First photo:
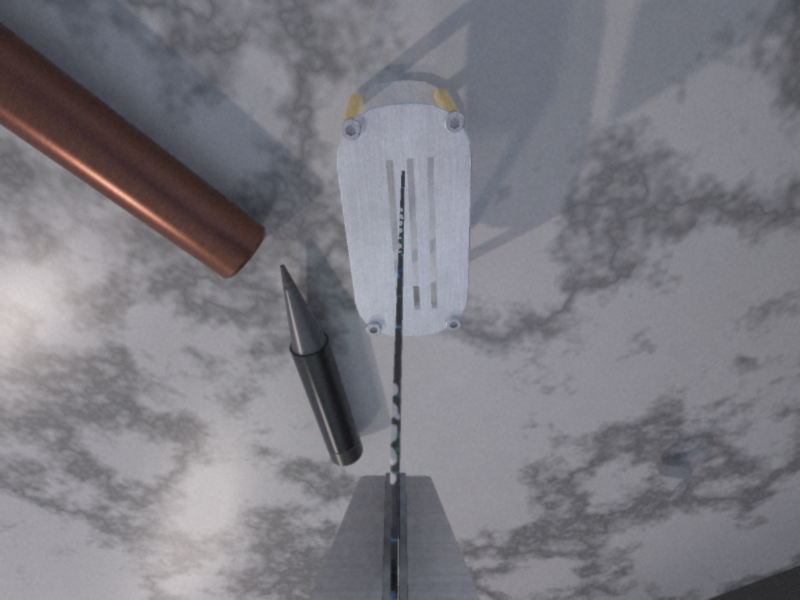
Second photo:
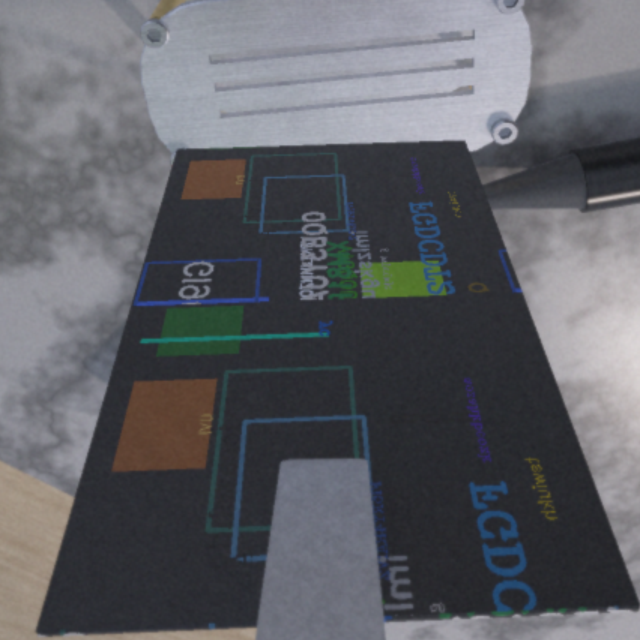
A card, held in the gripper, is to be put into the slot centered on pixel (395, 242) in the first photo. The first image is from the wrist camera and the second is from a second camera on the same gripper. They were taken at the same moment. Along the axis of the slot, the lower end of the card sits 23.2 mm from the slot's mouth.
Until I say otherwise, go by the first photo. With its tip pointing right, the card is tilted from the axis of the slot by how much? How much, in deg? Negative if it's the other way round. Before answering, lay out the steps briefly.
Tip at (402, 263)
50 mm back along its center line: (398, 392)
If it were straight, that would be at (410, 392)
The difference has a component of 12.0 px left
At about 5.08 px/mm, that's 12.0 / 5.08 = 2.4 mm
Its back end leans asin(2.4 / 50) = 3° that way, so its tip points right
=> +3
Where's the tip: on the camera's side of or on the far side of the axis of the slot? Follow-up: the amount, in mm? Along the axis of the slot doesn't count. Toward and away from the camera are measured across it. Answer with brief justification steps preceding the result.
The first photo: tip at (402, 263), slot at (395, 242)
The second photo: tip at (321, 145), slot at (346, 101)
Let g be the gap along the axis, d the offset away from the first photo's camera, and s the offset to the right in the first photo
s ≈ 1.6 mm
In the first photo it looks 5.9 mm out along the axis: 0.47 g + 0.88 d - 0.01 s = 5.9
In the second photo it looks -5.5 mm across the axis (right is positive): 1.0 d + 0.03 s = -5.5
Solving: g = 23.0 mm, d = -5.5 mm
=> camera's side, 5.5 mm
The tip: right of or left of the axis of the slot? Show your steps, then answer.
Tip at (402, 263), slot at (395, 242)
Gap along the axis ≈ 23.2 mm
Pushed straight in, it lands at (399, 227)
Its miss has a component of 5.0 px right
Scale that way ≈ 3.07 px/mm
Offset = 5.0 / 3.07 = 1.6 mm
=> right
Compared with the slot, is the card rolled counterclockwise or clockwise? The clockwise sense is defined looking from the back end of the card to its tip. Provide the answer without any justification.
clockwise
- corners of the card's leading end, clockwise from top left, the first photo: (401, 175), (404, 175), (402, 334), (399, 334)
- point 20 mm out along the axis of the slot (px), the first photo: (397, 274)
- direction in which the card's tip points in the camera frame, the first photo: [0.02, -0.57, 0.82]
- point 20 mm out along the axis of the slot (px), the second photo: (350, 143)
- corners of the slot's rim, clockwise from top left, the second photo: (219, 109), (472, 85), (472, 94), (221, 118)
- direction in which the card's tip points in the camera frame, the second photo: [-0.03, -0.56, 0.83]
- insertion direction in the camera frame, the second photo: [-0.03, -0.52, 0.85]
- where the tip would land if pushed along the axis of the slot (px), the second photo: (319, 97)
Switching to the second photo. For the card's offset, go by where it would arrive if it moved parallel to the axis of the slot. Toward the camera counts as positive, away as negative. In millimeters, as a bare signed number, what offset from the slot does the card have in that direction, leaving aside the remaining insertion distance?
1.6
